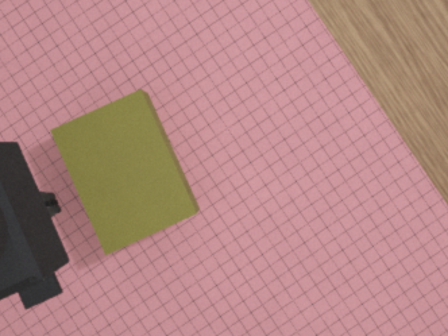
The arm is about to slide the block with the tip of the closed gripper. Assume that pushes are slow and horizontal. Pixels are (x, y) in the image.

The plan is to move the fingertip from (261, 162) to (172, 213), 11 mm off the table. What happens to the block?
It slides, and turns clockwise by about 20° (seen from above).
